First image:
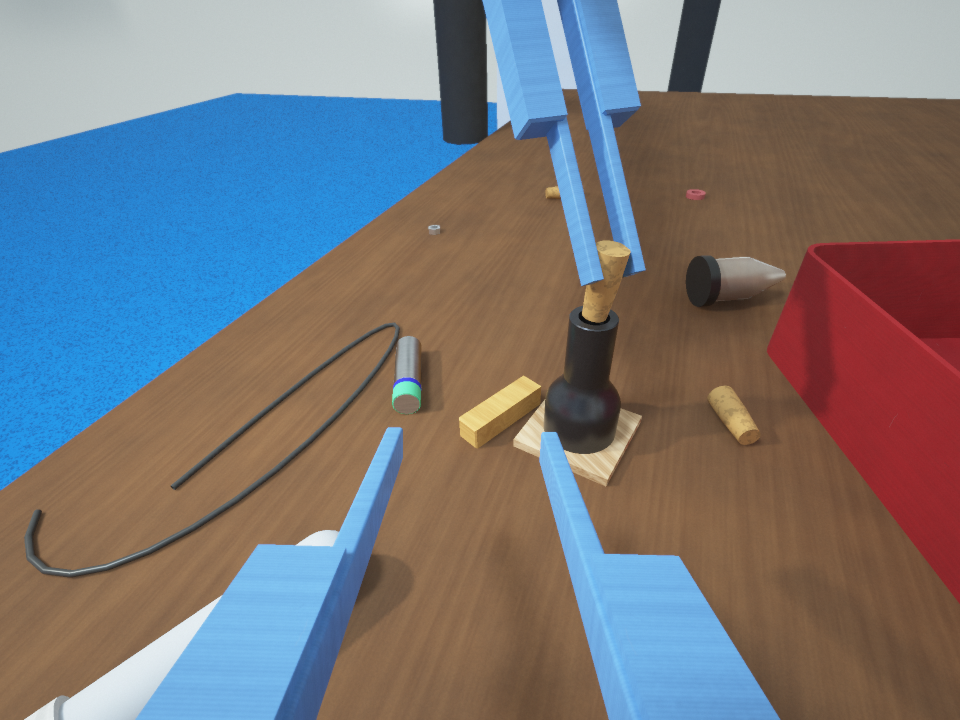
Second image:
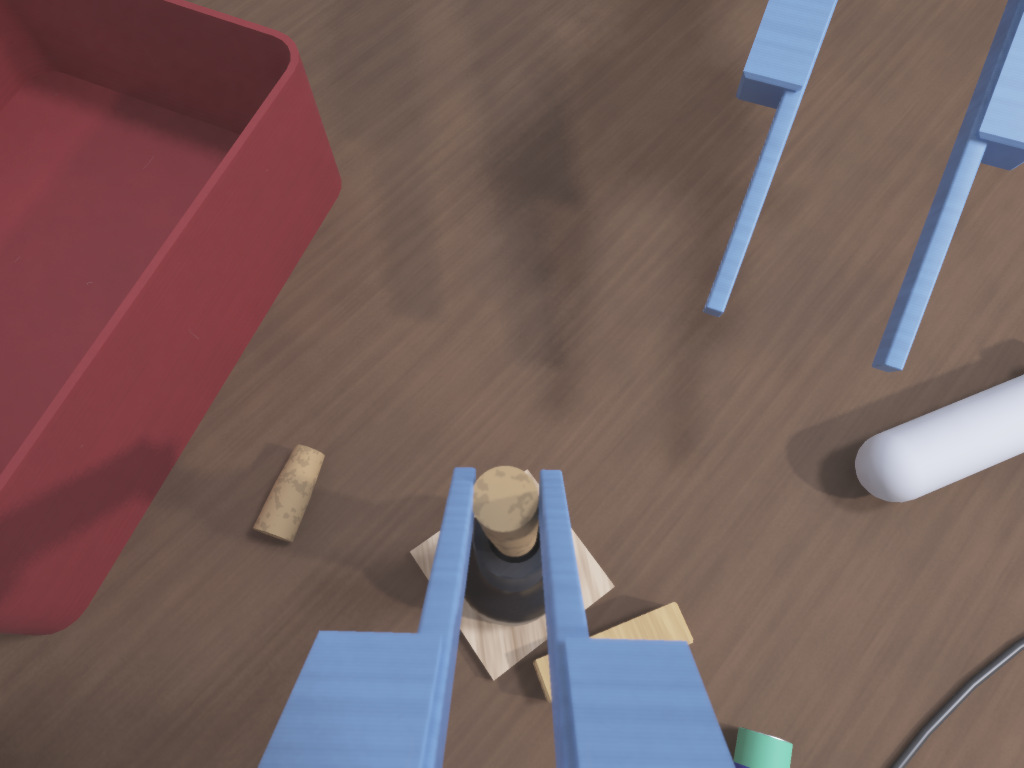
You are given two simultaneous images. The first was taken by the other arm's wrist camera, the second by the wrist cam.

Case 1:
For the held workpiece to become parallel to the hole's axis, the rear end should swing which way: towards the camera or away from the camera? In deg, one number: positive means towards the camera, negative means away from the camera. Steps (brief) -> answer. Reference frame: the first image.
If it were straight, the held workpiece would be seen about 59° from end-on
It's seen about 58° from end-on
Its rear end leans 59 - 58 = 1° towards the camera, so its leading end points away from the camera
Answer: -1
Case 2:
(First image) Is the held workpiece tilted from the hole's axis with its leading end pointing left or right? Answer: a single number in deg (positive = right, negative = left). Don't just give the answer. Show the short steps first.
Leading end at [594, 315]
20 mm back along its center line: [606, 269]
If it were straight, that would be at [600, 268]
The difference has a component of 6.1 px right
At about 2.8 px/mm, that's 6.1 / 2.8 = 2.2 mm
Its rear end leans asin(2.2 / 20) = 6° that way, so its leading end points left
Answer: -6
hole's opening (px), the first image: [594, 316]
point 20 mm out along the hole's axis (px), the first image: [600, 270]
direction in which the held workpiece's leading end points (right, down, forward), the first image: [-0.07, 0.76, 0.64]
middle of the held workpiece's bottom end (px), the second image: [514, 534]
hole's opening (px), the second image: [514, 535]
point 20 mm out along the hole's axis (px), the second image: [516, 517]
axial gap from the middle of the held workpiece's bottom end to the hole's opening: 0.7 mm
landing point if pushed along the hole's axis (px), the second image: [514, 535]
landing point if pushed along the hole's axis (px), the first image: [594, 316]
